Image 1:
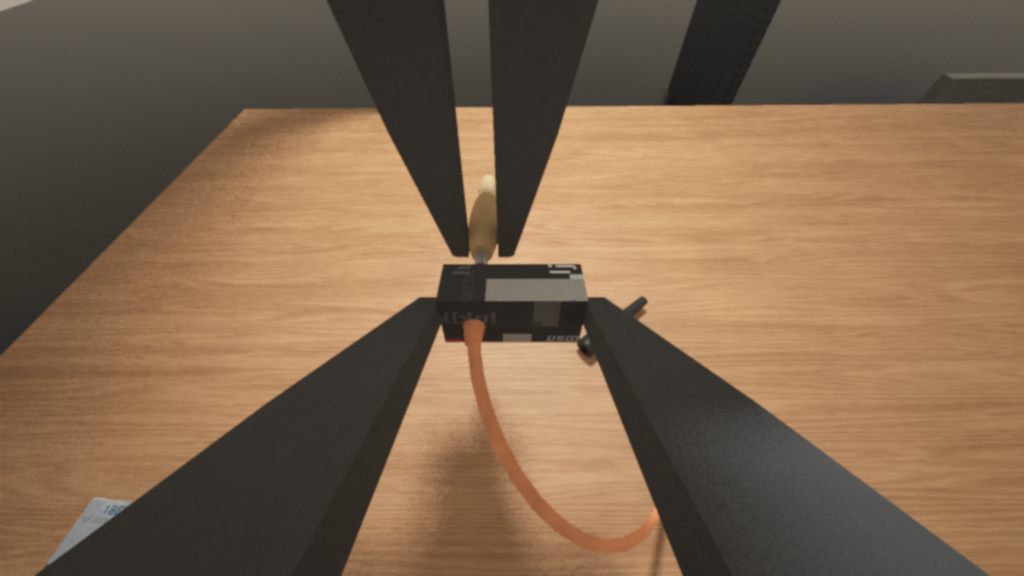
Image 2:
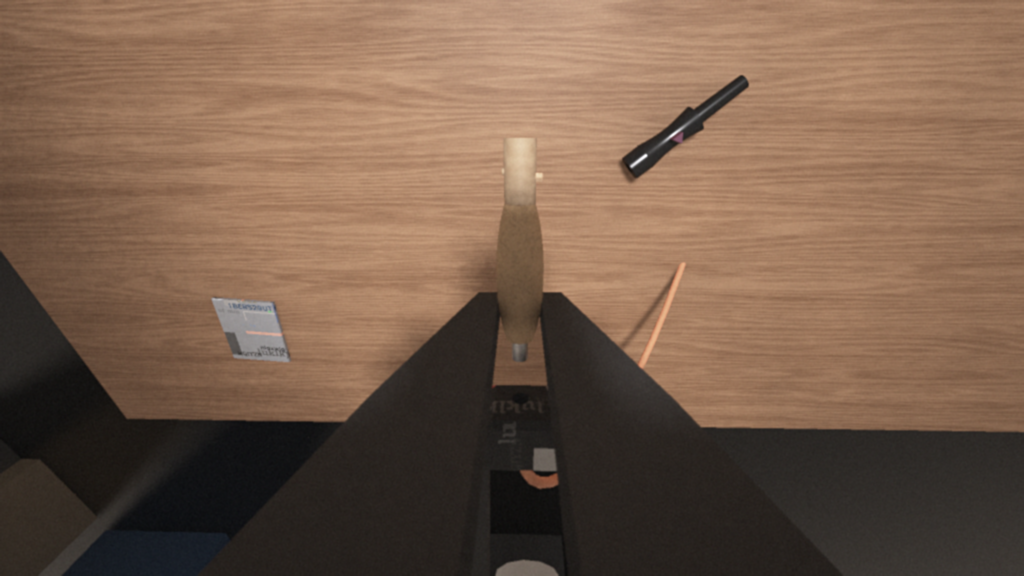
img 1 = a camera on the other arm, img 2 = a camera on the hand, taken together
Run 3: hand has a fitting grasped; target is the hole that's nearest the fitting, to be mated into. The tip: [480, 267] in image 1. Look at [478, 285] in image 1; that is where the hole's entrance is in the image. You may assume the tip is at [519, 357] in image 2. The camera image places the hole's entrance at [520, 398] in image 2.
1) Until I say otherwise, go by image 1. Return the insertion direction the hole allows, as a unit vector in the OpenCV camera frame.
[0.00, 0.72, -0.70]
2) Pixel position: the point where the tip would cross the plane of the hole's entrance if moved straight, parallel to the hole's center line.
[478, 292]
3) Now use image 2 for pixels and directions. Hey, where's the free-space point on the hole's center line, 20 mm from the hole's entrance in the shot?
[520, 337]
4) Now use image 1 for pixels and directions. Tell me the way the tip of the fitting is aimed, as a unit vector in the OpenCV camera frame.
[0.00, 0.72, -0.70]
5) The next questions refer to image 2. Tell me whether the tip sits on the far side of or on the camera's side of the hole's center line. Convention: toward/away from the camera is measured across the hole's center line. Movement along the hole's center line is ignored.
Far side
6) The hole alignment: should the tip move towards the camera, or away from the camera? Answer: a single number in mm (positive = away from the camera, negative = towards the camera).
-3
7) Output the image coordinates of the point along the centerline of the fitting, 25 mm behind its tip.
[519, 275]
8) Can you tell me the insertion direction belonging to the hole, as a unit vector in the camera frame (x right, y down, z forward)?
[0.01, 0.93, 0.37]
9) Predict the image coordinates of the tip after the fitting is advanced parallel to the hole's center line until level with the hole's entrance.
[519, 391]
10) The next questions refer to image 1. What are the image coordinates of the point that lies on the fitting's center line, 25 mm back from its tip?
[484, 224]
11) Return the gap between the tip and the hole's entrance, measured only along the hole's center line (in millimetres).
12
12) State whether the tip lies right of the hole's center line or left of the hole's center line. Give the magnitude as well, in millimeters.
0 mm
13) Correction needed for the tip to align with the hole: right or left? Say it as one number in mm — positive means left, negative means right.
0
